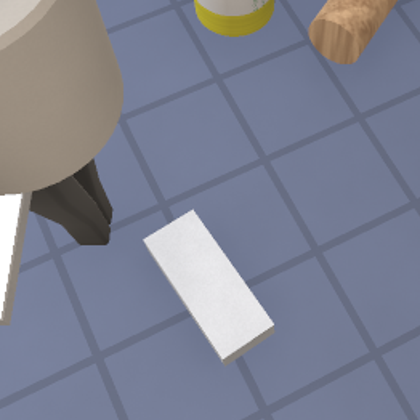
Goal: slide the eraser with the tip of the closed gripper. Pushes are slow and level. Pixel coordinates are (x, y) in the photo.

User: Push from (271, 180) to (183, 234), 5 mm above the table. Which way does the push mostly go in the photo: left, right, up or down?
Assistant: left

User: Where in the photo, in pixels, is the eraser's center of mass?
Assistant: (208, 286)

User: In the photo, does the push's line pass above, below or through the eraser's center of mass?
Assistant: Above it

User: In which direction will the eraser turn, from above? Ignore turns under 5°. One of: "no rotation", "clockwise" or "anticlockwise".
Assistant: anticlockwise
